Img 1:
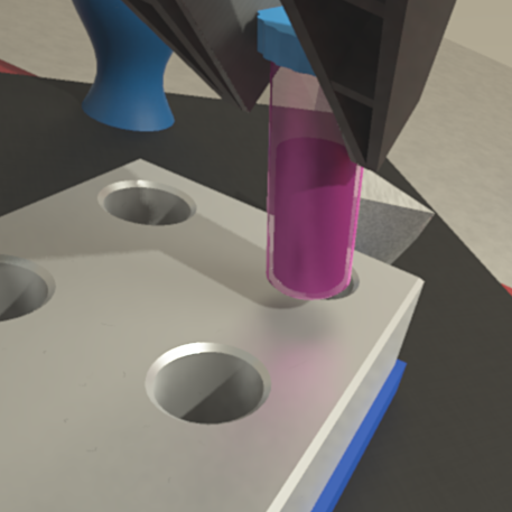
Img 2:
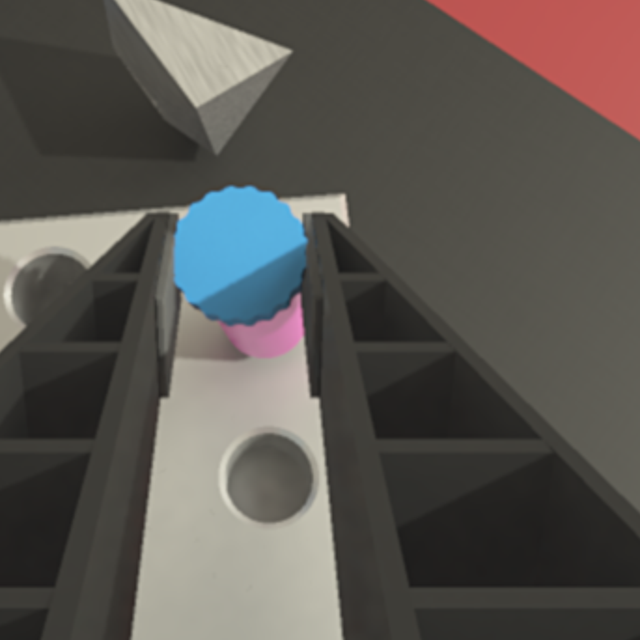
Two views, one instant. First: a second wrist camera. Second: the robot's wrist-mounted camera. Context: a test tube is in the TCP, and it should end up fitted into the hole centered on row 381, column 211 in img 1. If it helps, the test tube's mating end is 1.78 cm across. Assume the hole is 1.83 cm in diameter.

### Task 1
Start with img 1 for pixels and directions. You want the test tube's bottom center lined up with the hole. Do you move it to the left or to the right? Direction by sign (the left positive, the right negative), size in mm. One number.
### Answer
14.2
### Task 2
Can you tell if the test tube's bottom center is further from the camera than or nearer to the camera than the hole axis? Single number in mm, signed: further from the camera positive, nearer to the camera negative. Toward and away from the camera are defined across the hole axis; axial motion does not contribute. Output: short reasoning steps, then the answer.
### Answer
Bottom at [308, 277], hole at [211, 381]
Gap along the axis ≈ 6.2 mm
Pushed straight in, it lands at [303, 299]
Its miss has a component of 93.0 px further from the camera
Scale that way ≈ 3.22 px/mm
Offset = 93.0 / 3.22 = 28.9 mm
Answer: 28.9
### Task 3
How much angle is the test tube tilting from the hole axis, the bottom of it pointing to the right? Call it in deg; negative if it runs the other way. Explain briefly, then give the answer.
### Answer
Bottom at [308, 277]
30 mm back along its center line: [317, 151]
If it were straight, that would be at [337, 154]
The difference has a component of 19.5 px to the left
At about 5.43 px/mm, that's 19.5 / 5.43 = 3.6 mm
Its tail end leans asin(3.6 / 30) = 7° that way, so its bottom points to the right
Answer: 7
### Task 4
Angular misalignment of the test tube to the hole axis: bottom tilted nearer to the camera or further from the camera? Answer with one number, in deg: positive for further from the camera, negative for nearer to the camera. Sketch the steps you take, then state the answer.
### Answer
If it were straight, the test tube would be seen about 55° from end-on
It's seen about 54° from end-on
Its tail end leans 55 - 54 = 1° nearer to the camera, so its bottom points further from the camera
Answer: 1
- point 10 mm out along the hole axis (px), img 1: [216, 339]
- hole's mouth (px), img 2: [269, 477]
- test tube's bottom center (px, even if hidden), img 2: [265, 317]
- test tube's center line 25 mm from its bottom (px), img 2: [254, 290]
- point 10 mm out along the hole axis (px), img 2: [270, 471]
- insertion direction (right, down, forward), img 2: [0.00, 0.33, 0.94]
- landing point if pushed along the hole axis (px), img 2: [265, 324]
